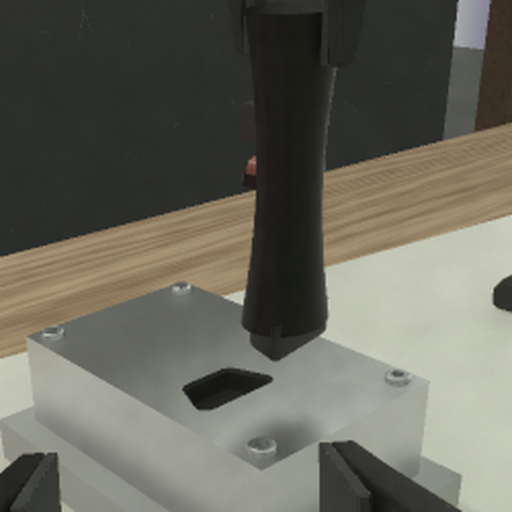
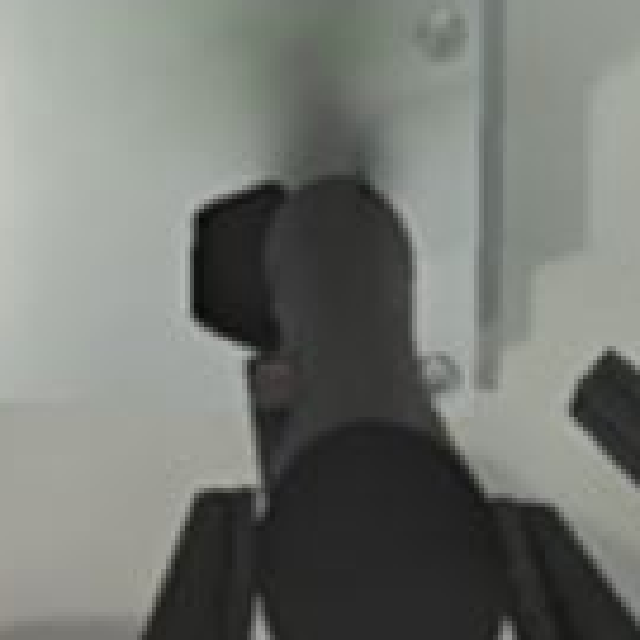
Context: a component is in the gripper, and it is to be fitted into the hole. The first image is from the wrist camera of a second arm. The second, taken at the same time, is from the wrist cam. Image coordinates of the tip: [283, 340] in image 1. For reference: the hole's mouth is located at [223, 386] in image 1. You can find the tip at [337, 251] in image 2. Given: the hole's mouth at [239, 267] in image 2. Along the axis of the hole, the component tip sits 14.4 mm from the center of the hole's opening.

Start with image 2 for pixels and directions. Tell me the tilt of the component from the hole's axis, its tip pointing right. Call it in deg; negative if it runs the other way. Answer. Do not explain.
0
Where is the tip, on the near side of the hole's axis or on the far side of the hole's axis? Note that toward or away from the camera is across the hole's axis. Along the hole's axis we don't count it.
near side
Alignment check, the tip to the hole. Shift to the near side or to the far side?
far side
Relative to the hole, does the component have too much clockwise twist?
No.
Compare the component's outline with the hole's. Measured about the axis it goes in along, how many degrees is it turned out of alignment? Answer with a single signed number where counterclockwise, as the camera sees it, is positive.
+9 degrees
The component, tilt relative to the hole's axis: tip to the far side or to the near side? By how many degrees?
0°
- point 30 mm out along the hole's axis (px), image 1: [222, 271]
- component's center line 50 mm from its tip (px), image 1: [292, 122]
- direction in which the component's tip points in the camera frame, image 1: [0.03, 0.88, 0.48]
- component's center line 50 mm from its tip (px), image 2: [362, 433]
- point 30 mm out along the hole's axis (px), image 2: [230, 354]
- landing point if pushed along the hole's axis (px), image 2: [334, 217]
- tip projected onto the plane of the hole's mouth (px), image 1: [282, 394]
